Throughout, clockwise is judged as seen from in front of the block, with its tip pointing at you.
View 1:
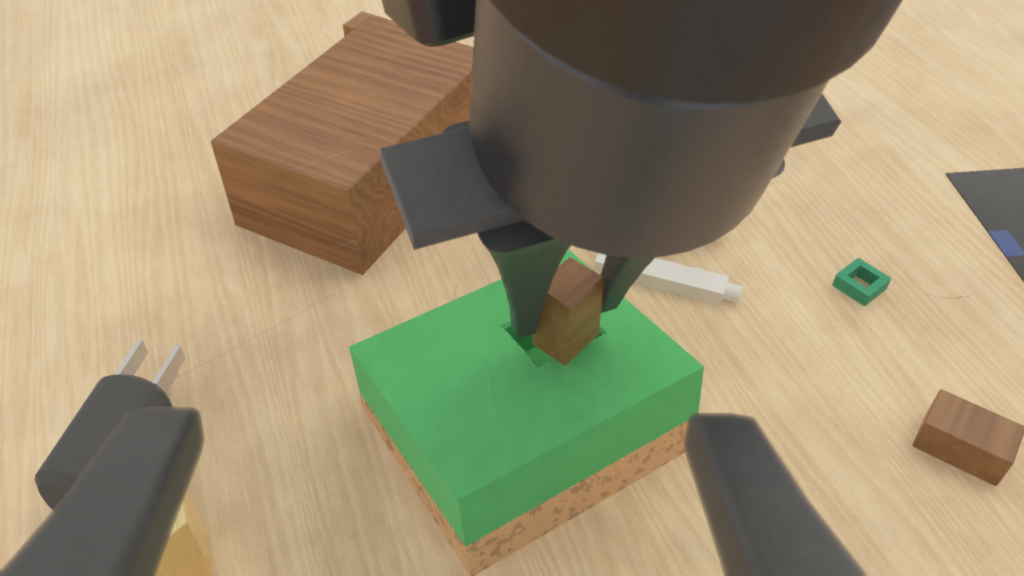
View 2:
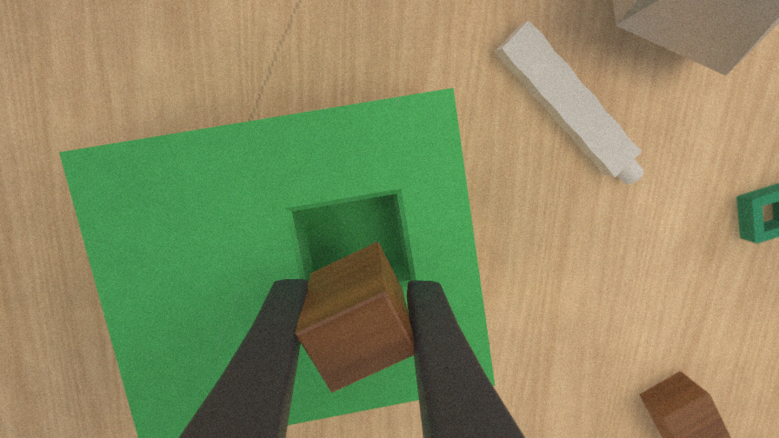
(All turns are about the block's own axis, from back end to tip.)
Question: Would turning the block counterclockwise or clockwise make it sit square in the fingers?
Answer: Counterclockwise
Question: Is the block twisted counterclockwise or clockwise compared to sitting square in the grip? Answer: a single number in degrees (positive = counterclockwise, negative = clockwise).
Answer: -28
